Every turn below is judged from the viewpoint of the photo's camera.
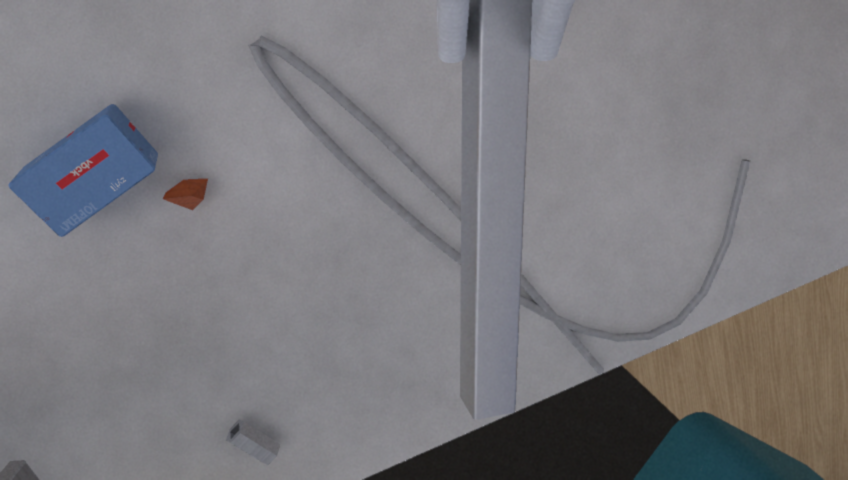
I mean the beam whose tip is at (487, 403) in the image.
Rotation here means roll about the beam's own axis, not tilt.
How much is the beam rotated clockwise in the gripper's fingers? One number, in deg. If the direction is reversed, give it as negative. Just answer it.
-16.7

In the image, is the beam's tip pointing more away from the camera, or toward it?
Away

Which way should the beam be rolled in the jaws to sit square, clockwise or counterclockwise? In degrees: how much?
16.7 deg clockwise
